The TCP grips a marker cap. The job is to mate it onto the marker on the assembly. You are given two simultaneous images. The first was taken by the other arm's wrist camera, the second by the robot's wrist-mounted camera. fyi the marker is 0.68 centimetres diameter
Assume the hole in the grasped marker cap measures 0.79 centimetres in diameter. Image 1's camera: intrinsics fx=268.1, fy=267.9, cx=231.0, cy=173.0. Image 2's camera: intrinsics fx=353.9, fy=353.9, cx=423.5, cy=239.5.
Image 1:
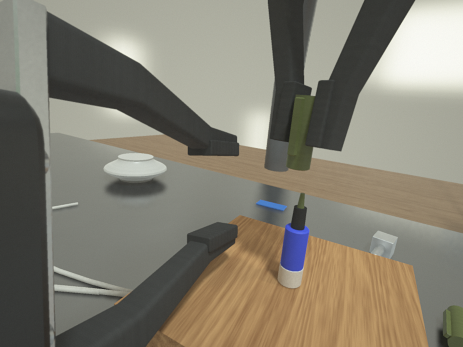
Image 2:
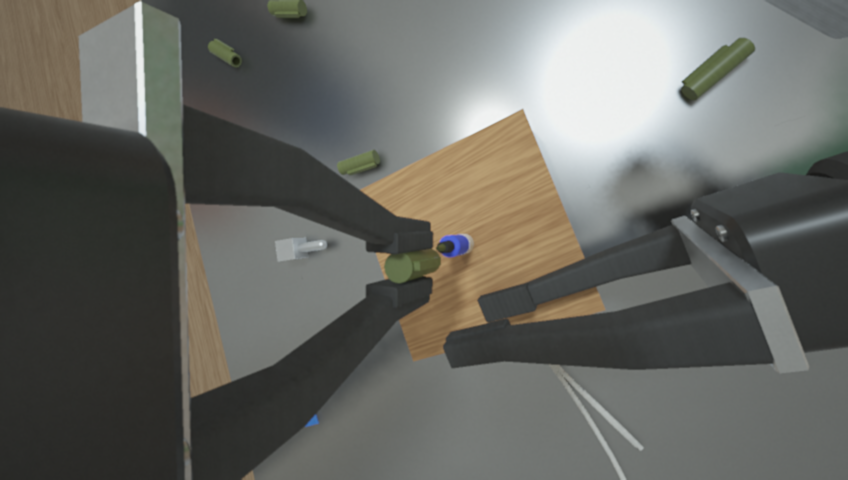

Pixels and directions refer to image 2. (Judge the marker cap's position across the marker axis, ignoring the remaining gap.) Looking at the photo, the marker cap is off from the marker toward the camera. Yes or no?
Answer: No
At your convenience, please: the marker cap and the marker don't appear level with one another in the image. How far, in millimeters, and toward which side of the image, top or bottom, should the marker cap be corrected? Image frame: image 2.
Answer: Toward the top, 4.8 mm
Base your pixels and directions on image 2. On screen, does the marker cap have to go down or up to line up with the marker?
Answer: Up
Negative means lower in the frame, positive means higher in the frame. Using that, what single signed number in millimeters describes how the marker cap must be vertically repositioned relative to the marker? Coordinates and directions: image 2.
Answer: +4.8 mm
